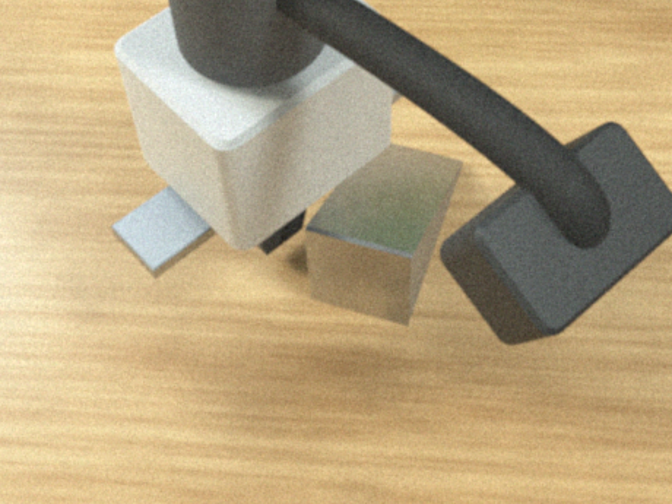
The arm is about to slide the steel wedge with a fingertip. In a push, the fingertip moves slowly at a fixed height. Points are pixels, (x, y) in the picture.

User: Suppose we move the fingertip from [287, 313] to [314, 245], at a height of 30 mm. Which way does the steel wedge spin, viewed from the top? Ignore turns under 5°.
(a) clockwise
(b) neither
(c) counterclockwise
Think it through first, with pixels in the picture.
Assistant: In the picture, it goes mostly up.
The center of mass is at [380, 230]. Projected to the push's height, it's at [381, 210].
The push's line passes left of the center of mass.
Pushing up, left of the center of mass, turns it clockwise.
Answer: a
